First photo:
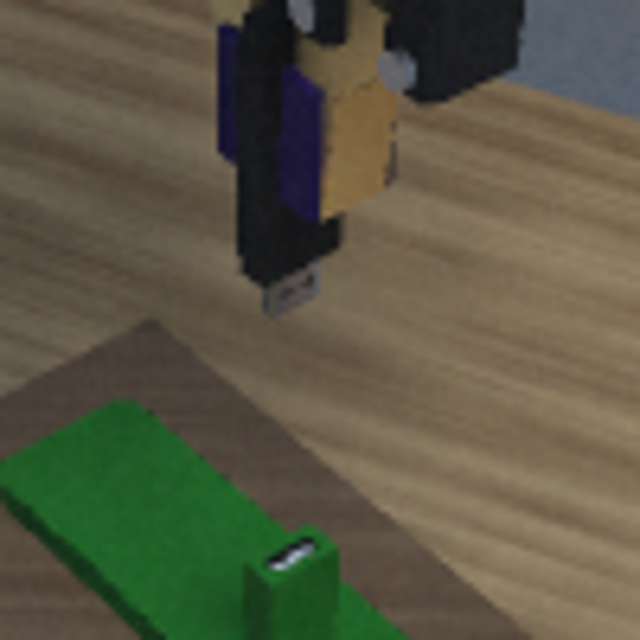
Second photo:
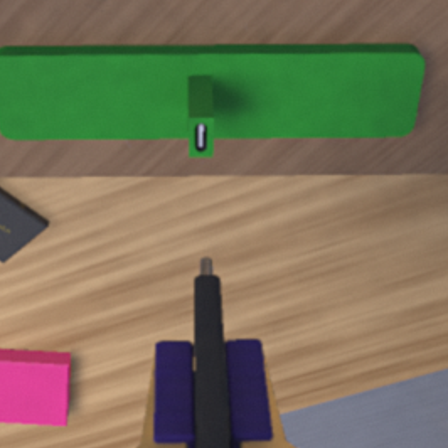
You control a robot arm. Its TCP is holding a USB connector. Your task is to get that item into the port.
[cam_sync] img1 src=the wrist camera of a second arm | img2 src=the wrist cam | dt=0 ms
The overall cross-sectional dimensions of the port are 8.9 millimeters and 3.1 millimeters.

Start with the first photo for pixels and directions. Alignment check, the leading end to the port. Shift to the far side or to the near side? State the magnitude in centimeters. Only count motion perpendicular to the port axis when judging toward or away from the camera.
0.0 cm
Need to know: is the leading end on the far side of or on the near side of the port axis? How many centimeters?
0.0 cm
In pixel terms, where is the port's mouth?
(291, 553)
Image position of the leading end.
(291, 303)
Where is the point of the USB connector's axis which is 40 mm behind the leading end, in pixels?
(290, 24)
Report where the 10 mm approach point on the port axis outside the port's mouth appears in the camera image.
(291, 502)
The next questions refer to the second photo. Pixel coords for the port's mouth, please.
(201, 137)
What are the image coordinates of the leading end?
(205, 271)
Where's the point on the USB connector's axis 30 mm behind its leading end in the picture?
(211, 409)
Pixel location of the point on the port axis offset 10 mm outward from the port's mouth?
(201, 162)
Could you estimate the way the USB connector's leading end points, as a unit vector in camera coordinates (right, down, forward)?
[-0.01, -0.49, 0.87]
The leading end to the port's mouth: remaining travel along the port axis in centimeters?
4.4 cm
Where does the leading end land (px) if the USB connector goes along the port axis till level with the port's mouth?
(201, 137)
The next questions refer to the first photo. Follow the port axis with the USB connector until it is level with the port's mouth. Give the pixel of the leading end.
(291, 554)
